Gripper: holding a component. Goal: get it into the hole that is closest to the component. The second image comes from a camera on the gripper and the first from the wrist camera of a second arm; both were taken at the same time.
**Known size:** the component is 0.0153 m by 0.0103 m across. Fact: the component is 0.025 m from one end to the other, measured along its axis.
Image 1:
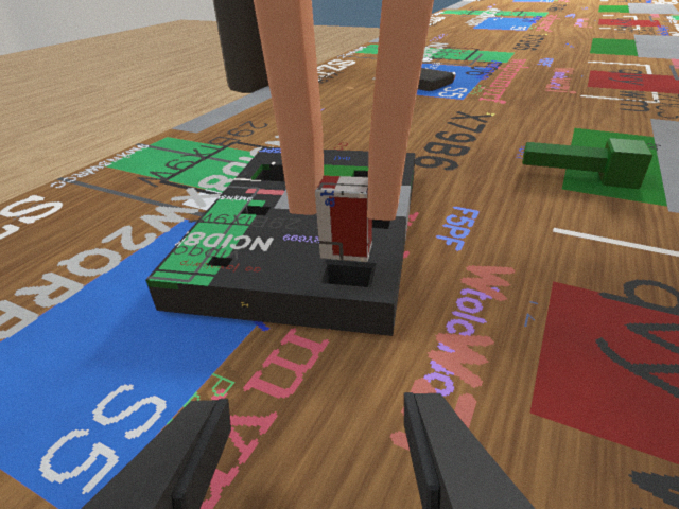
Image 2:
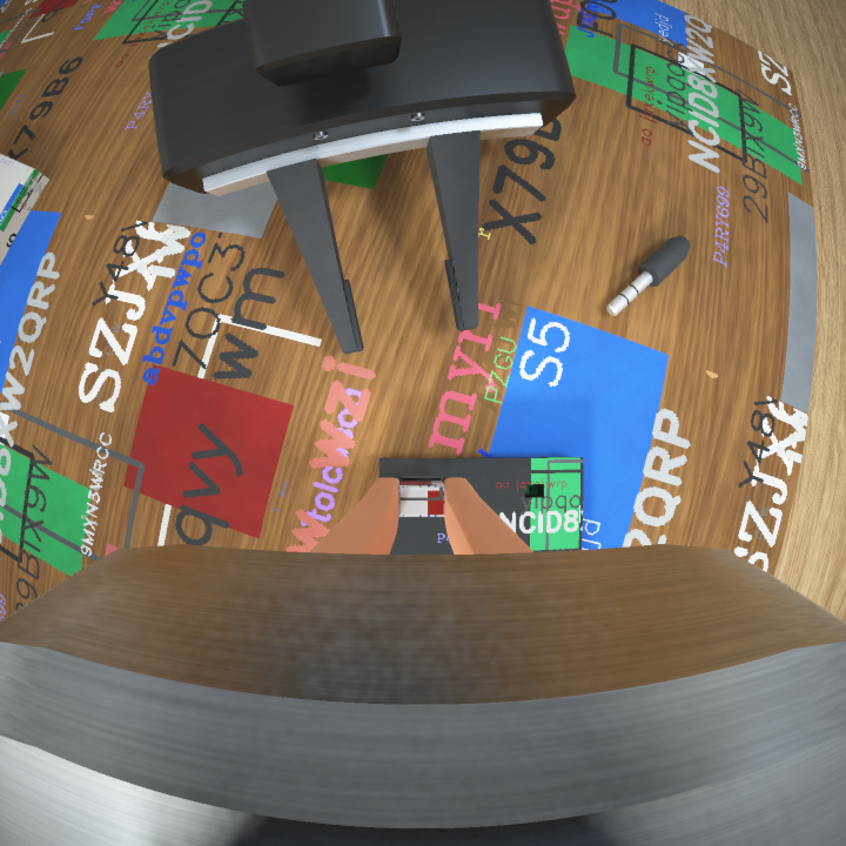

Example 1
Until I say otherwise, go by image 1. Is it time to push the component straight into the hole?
Yes. It's lined up and straight, so slide it straight in.
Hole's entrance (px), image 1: (346, 272)
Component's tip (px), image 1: (346, 251)
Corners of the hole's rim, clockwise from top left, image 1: (327, 261), (372, 265), (367, 284), (320, 280)
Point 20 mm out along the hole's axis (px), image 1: (344, 222)
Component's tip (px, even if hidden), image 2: (421, 494)
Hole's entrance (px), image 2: (422, 492)
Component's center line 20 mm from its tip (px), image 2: (421, 499)
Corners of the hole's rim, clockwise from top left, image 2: (402, 478), (442, 478), (442, 505), (402, 505)
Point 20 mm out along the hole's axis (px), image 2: (422, 497)
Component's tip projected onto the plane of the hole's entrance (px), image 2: (421, 492)
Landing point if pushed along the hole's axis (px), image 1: (347, 272)
